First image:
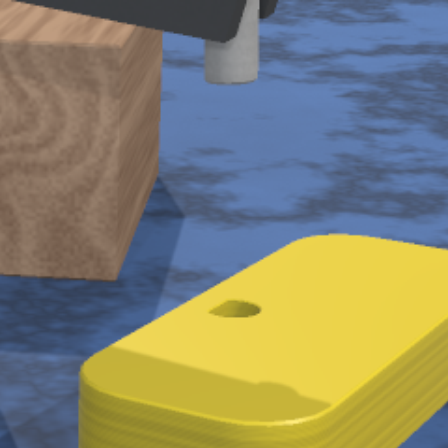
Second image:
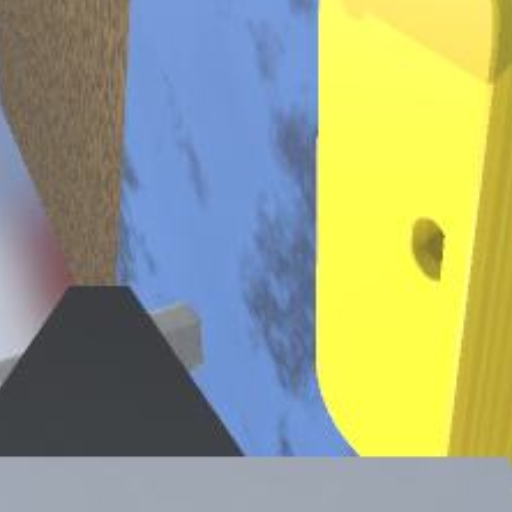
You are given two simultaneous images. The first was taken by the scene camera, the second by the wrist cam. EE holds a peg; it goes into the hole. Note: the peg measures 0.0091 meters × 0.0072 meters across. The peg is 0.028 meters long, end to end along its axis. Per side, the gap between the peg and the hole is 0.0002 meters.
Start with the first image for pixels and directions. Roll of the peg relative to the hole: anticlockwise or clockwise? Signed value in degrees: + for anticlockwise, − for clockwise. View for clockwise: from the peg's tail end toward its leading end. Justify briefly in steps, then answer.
Across its leading end, its midline runs from (211, 78) to (246, 81)
Matched to the hole, that would run from (211, 78) to (246, 81)
So it's rolled about 0°
Answer: 0
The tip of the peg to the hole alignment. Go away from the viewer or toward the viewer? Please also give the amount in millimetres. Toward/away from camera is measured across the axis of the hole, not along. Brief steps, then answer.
The first image: leading end at (229, 80), hole at (232, 308)
The second image: leading end at (194, 333), hole at (429, 249)
Let g be the gap along the axis, d the offset away from the first image's camera, and s the offset to the right in the first image
s ≈ -2.4 mm
In the first image it looks 36.1 mm out along the axis: 0.95 g + 0.32 d = 36.1
In the second image it looks 1.4 mm across the axis (down is positive): 0.98 d - 0.21 s = 1.4
Solving: g = 37.7 mm, d = 0.9 mm
Answer: 0.9 mm toward
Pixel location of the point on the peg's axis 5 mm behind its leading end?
(229, 48)
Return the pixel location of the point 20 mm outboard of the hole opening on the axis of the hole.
(238, 191)
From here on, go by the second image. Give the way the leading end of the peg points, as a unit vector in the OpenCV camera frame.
[0.93, -0.29, 0.23]
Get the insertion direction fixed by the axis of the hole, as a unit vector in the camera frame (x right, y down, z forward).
[0.94, -0.29, 0.19]
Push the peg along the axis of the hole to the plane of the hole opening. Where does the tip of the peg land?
(440, 256)
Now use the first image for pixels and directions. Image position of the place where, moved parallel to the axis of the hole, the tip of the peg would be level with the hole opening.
(218, 305)
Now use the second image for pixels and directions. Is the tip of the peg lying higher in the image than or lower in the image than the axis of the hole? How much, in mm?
1.4 mm lower
